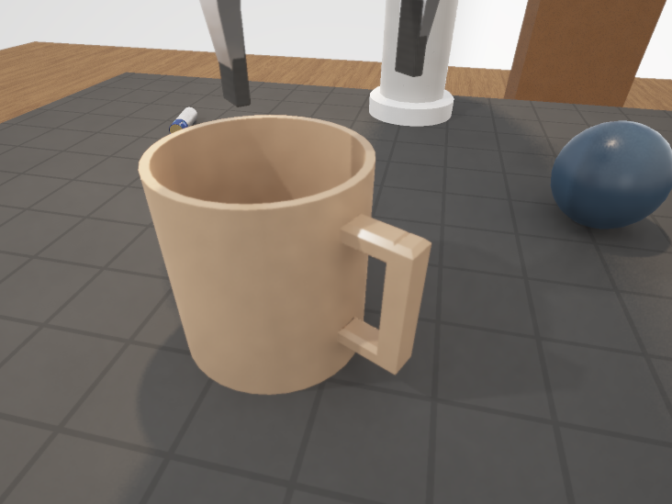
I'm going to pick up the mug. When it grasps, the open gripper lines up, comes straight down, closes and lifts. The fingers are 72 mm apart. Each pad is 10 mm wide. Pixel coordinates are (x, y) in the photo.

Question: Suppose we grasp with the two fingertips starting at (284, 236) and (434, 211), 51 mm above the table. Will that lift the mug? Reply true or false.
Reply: true
